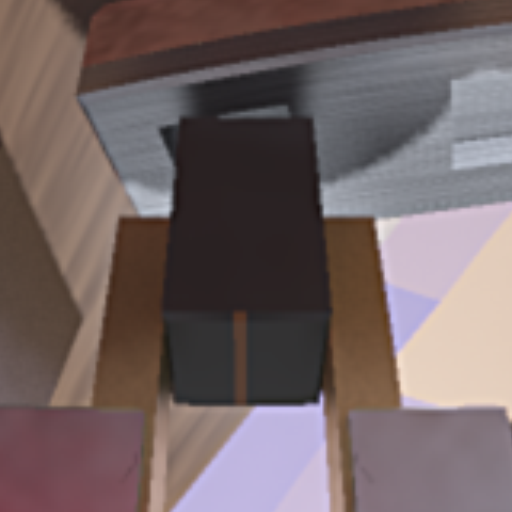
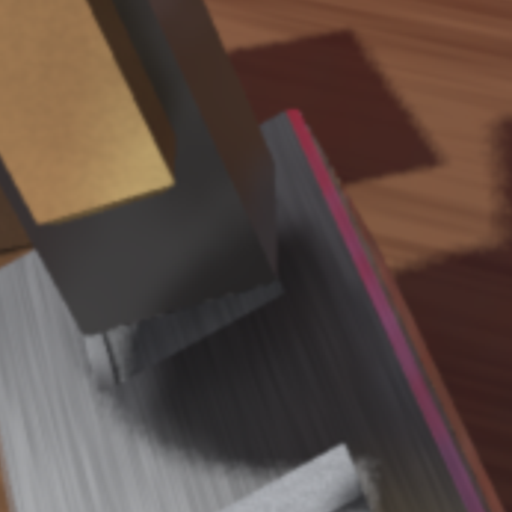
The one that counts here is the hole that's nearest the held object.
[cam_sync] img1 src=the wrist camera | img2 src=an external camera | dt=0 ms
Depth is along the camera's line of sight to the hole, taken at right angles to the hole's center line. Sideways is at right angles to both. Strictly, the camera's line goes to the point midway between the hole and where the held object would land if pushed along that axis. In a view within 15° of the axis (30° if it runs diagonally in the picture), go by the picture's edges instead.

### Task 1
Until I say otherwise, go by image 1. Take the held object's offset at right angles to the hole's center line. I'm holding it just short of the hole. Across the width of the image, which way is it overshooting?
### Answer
To the right.
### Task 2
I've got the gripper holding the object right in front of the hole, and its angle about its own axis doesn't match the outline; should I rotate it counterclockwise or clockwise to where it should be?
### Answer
Rotate it 12° counterclockwise.
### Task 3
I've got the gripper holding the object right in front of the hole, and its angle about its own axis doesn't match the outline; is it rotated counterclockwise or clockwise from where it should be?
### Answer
It's rotated 12° clockwise from where it should be.
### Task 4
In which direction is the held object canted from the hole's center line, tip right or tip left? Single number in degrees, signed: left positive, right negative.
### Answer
-1
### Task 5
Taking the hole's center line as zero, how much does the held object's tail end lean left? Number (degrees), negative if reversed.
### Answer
1
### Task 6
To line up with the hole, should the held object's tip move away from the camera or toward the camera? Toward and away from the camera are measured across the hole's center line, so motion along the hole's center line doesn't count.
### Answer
Away
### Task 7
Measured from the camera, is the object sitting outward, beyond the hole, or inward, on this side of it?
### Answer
Inward
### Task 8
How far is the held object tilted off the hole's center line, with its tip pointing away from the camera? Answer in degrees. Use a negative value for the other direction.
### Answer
7
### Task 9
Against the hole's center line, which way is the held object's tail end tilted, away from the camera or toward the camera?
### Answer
Toward
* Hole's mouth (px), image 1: [236, 160]
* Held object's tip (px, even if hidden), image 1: [246, 164]
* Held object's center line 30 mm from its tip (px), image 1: [246, 318]
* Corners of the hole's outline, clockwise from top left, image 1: [157, 127], [286, 104], [308, 190], [192, 208]
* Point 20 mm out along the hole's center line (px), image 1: [237, 261]
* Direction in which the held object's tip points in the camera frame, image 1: [0.00, -0.76, 0.66]
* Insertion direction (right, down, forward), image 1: [-0.02, -0.82, 0.56]
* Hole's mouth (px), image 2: [172, 288]
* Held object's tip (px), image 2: [184, 252]
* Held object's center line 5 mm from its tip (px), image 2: [164, 212]
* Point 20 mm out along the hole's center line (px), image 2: [67, 134]
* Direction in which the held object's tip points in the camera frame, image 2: [0.27, 0.68, 0.69]
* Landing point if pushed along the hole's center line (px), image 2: [206, 285]
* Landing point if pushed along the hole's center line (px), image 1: [246, 143]
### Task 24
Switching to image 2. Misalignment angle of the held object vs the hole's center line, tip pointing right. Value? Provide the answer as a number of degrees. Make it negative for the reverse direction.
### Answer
-6
